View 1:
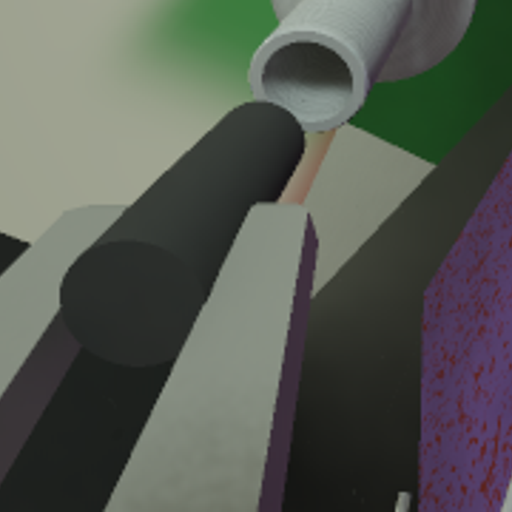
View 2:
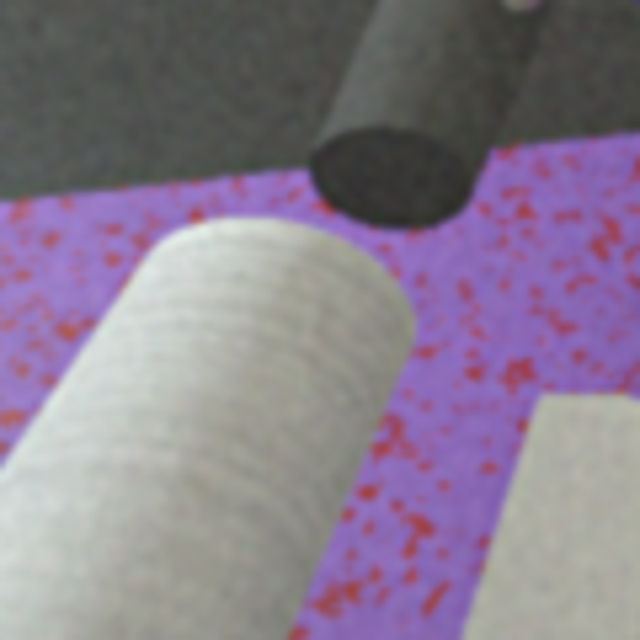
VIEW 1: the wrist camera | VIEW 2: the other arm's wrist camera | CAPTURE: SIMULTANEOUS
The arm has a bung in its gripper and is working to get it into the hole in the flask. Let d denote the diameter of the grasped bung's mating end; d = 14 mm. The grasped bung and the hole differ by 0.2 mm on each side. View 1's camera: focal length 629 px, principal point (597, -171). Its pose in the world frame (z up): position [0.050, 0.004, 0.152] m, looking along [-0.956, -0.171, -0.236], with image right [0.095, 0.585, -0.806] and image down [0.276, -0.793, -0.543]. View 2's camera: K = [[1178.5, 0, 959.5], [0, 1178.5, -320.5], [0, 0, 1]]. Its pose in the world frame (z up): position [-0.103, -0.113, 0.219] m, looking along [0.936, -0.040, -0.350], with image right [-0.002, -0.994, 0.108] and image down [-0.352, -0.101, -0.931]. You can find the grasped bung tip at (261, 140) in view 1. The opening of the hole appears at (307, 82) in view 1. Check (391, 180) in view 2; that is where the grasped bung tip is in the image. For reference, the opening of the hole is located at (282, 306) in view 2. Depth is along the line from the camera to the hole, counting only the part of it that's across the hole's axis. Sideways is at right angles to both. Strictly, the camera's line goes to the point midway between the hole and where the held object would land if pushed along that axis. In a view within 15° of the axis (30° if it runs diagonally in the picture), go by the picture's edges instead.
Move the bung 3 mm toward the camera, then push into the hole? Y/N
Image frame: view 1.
No. Swing the bung's back end 3° away from the camera, pivoting on its tip. Then make that move, and slide it straight in.
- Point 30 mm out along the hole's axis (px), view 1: (195, 239)
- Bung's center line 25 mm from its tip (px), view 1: (142, 291)
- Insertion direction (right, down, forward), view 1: [-0.02, -0.21, 0.98]
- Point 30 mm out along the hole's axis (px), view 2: (443, 11)
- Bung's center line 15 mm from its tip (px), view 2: (453, 39)
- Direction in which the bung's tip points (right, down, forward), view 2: [0.05, 0.48, -0.88]
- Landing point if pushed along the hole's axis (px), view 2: (328, 304)
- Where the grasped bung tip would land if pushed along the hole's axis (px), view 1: (294, 95)
